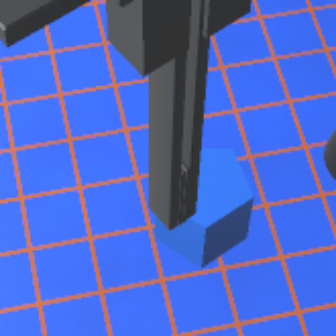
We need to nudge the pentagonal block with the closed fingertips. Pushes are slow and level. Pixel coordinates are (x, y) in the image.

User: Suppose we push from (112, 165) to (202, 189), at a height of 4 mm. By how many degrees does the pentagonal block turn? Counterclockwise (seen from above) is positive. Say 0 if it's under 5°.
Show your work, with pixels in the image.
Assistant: In the image, it goes mostly right.
The center of mass is at (202, 205). Projected to the push's height, it's at (200, 221).
The push's line passes above the center of mass.
Pushing right, above the center of mass, turns it clockwise.
Answer: -27
